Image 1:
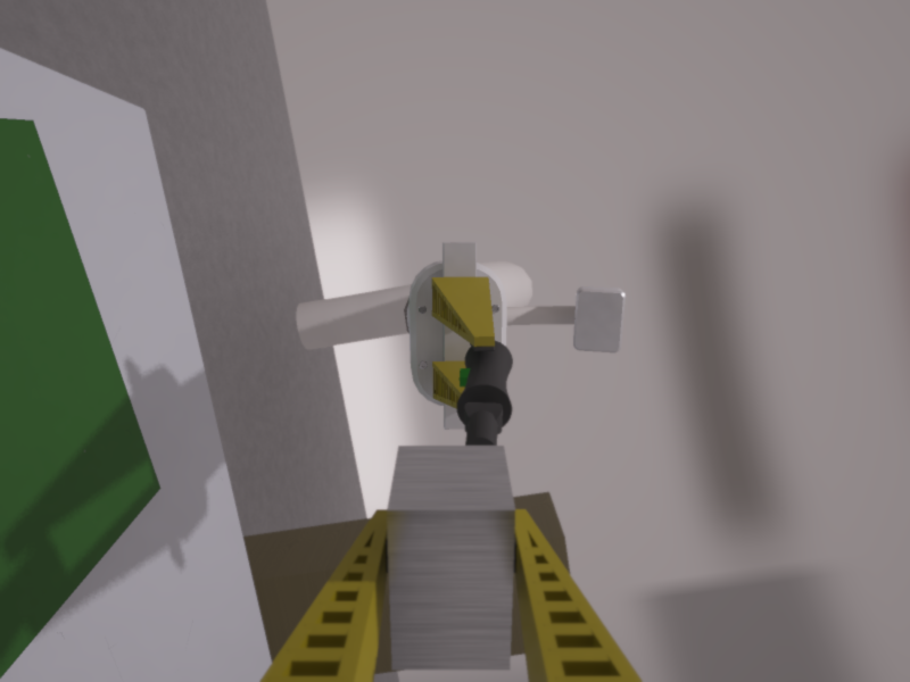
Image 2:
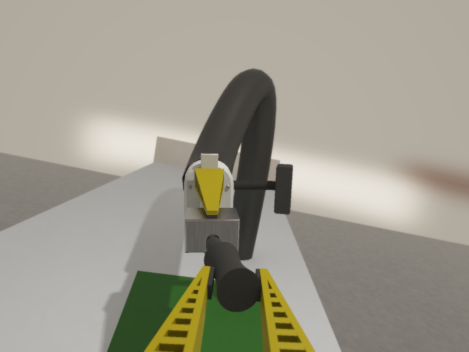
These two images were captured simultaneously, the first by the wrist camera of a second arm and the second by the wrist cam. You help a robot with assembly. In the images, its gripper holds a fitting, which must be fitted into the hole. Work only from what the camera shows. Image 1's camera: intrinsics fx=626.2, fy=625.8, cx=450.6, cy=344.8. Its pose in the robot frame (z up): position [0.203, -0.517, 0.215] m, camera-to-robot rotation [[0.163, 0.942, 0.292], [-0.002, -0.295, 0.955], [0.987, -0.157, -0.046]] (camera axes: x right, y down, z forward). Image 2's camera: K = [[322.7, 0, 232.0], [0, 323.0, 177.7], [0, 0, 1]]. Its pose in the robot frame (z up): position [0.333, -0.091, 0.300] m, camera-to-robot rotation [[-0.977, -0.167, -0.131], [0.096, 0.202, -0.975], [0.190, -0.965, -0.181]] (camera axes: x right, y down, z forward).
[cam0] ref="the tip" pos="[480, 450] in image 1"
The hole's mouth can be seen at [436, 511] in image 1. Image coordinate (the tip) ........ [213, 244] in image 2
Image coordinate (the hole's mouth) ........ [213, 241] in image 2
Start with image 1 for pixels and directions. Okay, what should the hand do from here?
Swing the fitting's tail end 5.6° to the left and 7.4° further from the camera, pivoting on its tip. Shift the fitting 15.2 mm to the left and 2.1 mm nearer to the camera. Then push it straight in.
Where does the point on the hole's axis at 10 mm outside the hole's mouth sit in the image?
[436, 493]
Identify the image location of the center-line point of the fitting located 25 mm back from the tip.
[483, 415]
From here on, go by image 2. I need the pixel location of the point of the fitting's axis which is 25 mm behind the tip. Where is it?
[220, 256]
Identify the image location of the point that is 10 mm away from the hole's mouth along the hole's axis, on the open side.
[213, 246]
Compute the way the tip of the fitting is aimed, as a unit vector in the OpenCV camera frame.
[-0.23, -0.11, 0.97]
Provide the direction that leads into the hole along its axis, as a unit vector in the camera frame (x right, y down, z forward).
[-0.10, -0.20, 0.98]
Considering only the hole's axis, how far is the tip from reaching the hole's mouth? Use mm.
43.2 mm
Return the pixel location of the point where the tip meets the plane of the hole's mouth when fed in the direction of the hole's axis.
[211, 224]
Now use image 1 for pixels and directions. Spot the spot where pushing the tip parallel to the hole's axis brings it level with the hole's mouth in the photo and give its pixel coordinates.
[487, 515]
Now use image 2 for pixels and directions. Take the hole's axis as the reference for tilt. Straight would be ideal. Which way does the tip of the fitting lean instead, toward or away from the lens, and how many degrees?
Away from the lens, 4.6°
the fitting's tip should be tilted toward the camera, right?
yes
